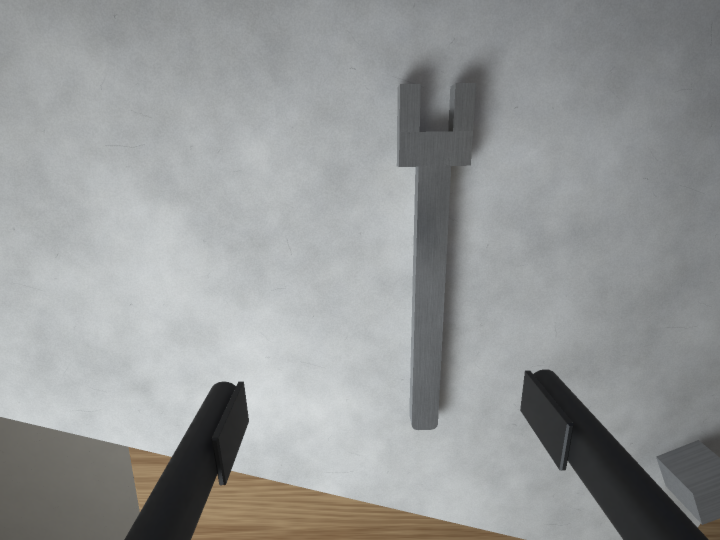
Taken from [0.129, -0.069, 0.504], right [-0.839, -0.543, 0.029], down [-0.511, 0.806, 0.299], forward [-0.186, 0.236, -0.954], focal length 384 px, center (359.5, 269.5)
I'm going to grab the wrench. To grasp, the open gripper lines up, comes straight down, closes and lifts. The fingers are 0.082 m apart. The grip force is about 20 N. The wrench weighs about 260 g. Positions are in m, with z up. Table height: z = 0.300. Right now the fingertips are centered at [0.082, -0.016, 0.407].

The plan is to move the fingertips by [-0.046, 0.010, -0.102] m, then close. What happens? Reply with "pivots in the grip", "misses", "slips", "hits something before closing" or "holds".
holds

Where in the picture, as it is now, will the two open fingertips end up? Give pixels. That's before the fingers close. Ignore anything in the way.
[354, 338] and [495, 332]

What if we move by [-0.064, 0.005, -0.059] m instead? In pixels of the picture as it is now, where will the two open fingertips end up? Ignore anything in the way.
[392, 390] and [562, 384]

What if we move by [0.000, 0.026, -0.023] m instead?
[228, 413] and [449, 404]

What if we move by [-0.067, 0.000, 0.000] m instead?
[429, 492] and [674, 481]

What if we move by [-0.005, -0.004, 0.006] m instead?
[264, 413] and [554, 401]

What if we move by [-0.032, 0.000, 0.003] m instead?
[338, 454] and [605, 443]

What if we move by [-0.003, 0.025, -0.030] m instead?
[243, 402] and [454, 394]

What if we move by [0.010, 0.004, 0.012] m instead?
[193, 423] and [502, 411]

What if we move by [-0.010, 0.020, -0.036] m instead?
[267, 391] and [470, 383]
